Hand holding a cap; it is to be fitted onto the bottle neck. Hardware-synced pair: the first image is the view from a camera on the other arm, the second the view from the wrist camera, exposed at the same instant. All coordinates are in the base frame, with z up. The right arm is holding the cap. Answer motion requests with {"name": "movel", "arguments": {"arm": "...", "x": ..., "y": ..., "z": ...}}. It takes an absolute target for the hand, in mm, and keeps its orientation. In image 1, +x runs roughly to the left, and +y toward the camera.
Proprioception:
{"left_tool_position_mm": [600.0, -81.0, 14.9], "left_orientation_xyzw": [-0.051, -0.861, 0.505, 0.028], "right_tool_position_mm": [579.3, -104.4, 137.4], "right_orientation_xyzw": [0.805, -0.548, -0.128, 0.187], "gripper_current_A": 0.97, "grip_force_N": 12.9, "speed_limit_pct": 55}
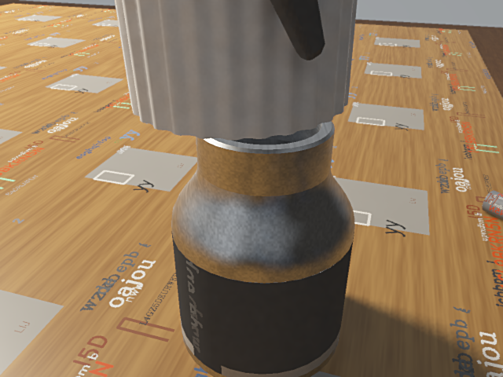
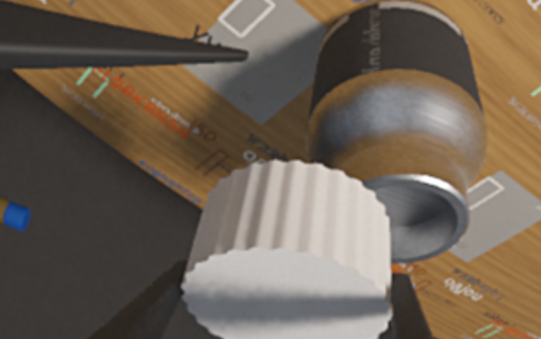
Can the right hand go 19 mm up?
{"name": "movel", "arguments": {"arm": "right", "x": 579.3, "y": -104.4, "z": 156.4}}
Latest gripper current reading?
0.97 A
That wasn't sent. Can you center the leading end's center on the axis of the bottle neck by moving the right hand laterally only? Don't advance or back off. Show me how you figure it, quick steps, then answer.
Now at [579.3, -104.4, 137.4]
Move by [-11.8, -38.7, 0.0]
x: 579.3 - 11.8 = 567.5
y: -104.4 - 38.7 = -143.1
z: 137.4 + 0.0 = 137.4
Answer: {"name": "movel", "arguments": {"arm": "right", "x": 567.5, "y": -143.1, "z": 137.4}}
